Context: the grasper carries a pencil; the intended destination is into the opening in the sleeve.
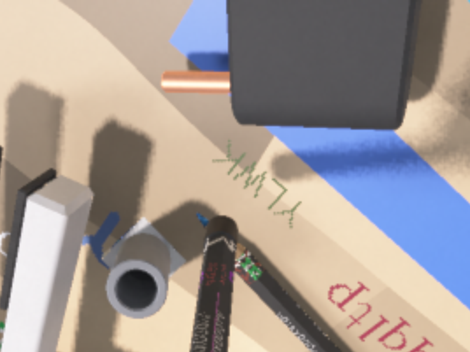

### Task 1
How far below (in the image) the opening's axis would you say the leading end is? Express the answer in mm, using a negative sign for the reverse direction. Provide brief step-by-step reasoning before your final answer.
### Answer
Leading end at (222, 227), opening at (136, 289)
Gap along the axis ≈ 9.6 mm
Pushed straight in, it lands at (220, 219)
Its miss has a component of 70.3 px up in the image
Scale that way ≈ 4.05 px/mm
Offset = 70.3 / 4.05 = 17.4 mm
=> -17.4
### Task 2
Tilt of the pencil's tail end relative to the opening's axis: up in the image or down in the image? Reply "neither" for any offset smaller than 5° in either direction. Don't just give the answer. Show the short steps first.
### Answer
Leading end at (222, 227)
30 mm back along its center line: (213, 303)
If it were straight, that would be at (228, 261)
The difference has a component of 44.4 px down in the image
At about 5.06 px/mm, that's 44.4 / 5.06 = 8.8 mm
Its tail end leans asin(8.8 / 30) = 17° that way, so its leading end points up in the image
=> Down
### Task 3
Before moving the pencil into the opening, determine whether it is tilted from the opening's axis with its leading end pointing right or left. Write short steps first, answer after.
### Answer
Leading end at (222, 227)
30 mm back along its center line: (213, 303)
If it were straight, that would be at (228, 261)
The difference has a component of 13.6 px left
At about 5.15 px/mm, that's 13.6 / 5.15 = 2.6 mm
Its tail end leans asin(2.6 / 30) = 5° that way, so its leading end points right
=> Right
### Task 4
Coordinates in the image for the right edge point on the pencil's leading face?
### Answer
(233, 228)
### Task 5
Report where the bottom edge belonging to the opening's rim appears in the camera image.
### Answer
(137, 309)
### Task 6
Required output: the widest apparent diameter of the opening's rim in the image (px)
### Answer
42 px
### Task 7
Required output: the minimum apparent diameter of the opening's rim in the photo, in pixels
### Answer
40 px
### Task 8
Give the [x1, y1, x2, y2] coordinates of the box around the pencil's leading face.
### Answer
[210, 217, 233, 238]
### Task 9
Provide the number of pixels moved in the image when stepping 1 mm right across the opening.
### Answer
3.9
